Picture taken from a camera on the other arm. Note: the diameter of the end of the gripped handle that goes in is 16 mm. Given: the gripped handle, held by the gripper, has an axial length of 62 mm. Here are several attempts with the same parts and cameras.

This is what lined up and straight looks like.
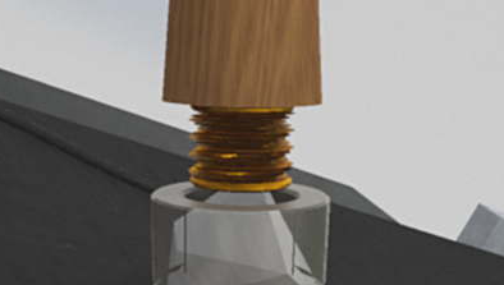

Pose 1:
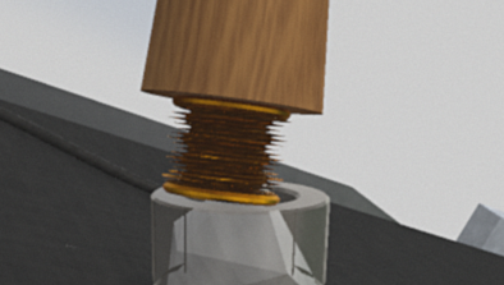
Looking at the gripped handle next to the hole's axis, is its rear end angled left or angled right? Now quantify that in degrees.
right, 6°
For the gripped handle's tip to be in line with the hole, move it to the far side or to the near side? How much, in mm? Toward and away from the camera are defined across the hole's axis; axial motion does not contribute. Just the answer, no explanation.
far side, 16.0 mm
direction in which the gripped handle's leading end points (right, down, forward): [-0.12, 0.97, 0.20]

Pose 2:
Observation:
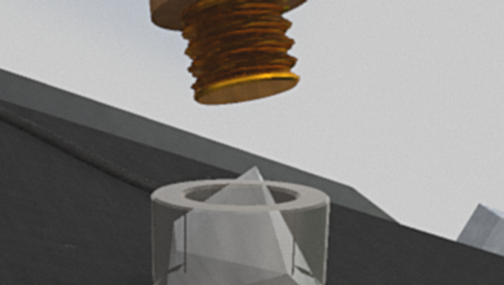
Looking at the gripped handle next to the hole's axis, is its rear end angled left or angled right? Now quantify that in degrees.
left, 11°
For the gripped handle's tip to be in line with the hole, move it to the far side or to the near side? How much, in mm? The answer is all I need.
far side, 2.5 mm
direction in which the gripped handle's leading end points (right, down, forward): [0.17, 0.98, 0.10]

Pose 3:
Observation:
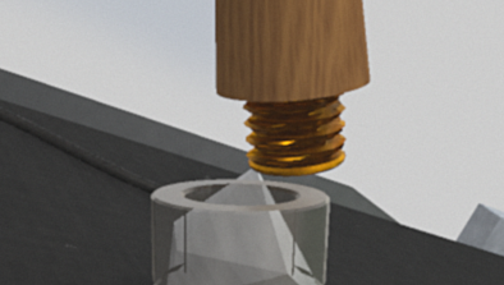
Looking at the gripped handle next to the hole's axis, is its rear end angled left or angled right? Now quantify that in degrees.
left, 6°
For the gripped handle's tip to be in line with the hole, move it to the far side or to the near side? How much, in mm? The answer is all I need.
near side, 7.4 mm
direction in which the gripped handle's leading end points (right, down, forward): [0.09, 0.90, 0.44]

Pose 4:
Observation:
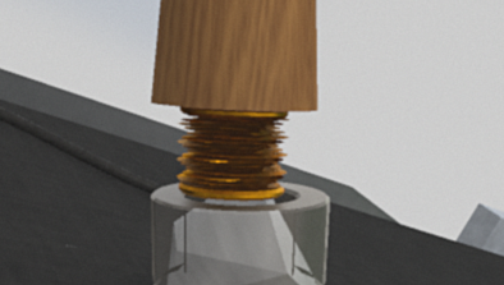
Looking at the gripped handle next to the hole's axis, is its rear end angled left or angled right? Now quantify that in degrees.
right, 2°
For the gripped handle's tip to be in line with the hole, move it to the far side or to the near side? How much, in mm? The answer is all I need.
far side, 5.2 mm
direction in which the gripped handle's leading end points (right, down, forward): [-0.04, 0.96, 0.29]
